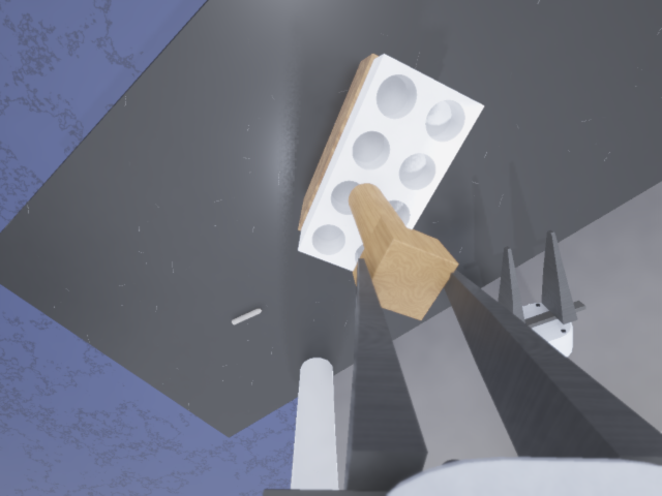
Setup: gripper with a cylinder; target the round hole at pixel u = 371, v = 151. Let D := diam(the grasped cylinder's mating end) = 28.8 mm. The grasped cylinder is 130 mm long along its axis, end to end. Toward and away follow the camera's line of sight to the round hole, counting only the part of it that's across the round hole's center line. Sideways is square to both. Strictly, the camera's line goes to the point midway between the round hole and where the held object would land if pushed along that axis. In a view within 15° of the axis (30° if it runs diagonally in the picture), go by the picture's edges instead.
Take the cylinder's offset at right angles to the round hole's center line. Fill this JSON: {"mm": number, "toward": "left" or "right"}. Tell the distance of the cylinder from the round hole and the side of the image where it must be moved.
{"mm": 20.5, "toward": "right"}
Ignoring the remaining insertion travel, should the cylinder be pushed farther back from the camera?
No.
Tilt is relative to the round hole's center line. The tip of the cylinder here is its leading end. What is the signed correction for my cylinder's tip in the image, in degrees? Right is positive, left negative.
3°
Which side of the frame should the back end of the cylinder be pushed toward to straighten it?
Left
